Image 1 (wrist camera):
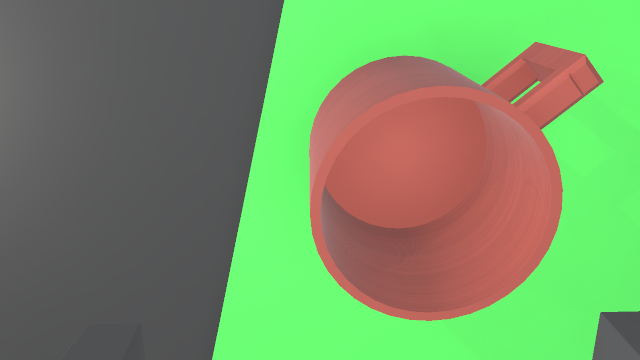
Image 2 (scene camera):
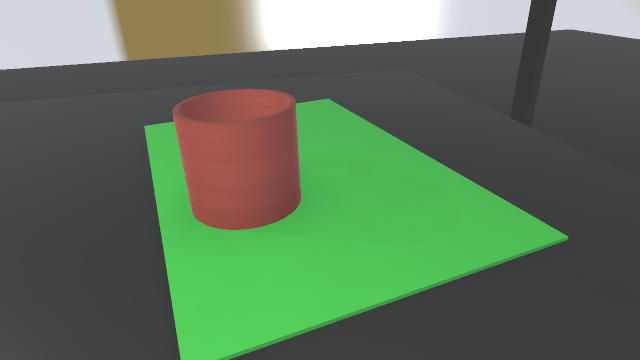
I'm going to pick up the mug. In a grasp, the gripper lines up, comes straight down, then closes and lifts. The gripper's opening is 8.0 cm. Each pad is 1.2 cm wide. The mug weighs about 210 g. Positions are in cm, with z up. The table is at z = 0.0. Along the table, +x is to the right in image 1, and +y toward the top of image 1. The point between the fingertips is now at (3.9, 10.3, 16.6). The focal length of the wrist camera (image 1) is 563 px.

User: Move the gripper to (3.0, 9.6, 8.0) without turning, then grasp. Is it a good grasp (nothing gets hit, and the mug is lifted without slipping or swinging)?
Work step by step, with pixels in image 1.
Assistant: Open fingertips: (191, 207) and (437, 201)
Their height above the table: 8.0 cm
Way in: clear.
Between the pads: nothing. They close 0.4 cm short of it.
Answer: No.

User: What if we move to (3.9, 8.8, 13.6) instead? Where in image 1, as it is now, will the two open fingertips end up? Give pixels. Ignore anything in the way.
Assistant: (186, 326) and (523, 318)
